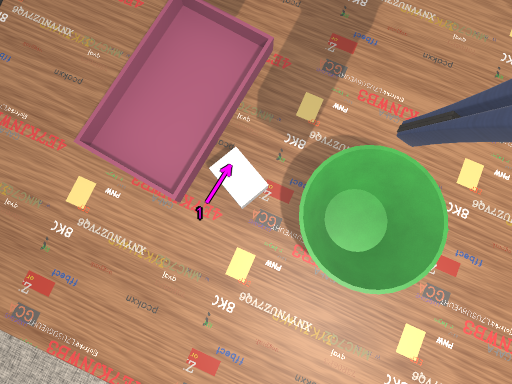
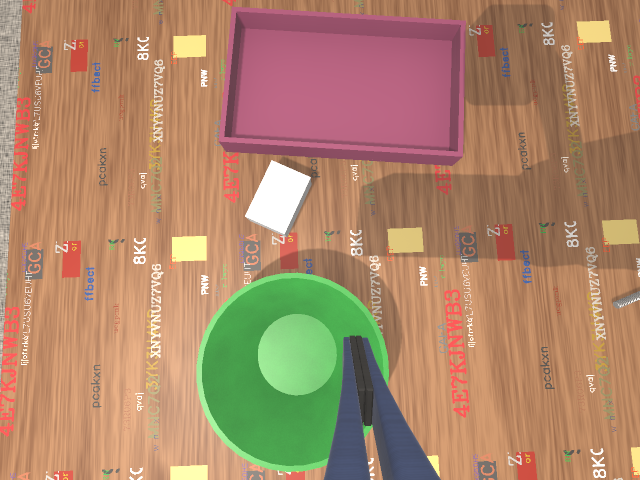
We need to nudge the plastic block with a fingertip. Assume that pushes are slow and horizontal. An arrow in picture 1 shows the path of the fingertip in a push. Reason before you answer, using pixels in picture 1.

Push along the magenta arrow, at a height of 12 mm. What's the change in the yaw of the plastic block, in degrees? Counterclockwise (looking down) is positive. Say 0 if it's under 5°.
Center of mass: (239, 178)
Path: (207, 201) to (229, 166)
Looking along the push, its line passes 14 mm left of the center of mass.
Pushing on the left turns it clockwise.
Answer: -36
